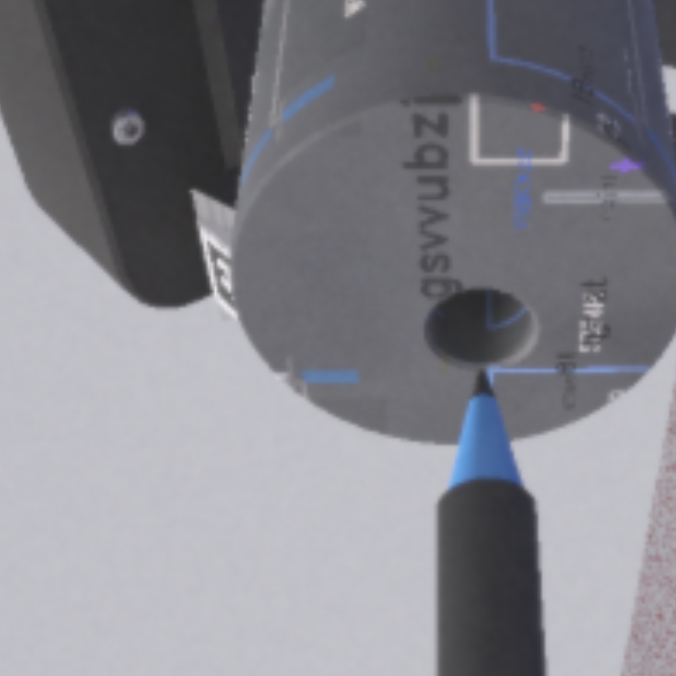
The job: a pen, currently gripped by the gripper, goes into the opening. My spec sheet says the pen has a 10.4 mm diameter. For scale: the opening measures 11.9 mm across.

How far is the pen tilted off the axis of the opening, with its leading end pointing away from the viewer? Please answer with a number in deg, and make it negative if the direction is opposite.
1

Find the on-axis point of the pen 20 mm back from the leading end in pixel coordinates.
(486, 514)

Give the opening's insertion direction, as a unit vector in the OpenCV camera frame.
[-0.02, -0.84, 0.55]

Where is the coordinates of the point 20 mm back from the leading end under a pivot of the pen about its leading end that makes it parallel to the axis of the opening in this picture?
(485, 516)

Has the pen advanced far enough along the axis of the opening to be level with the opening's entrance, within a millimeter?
no

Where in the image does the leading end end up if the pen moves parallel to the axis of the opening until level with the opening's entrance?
(481, 330)

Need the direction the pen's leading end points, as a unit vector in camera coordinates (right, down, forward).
[-0.02, -0.82, 0.57]

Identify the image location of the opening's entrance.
(481, 331)

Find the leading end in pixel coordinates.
(482, 373)
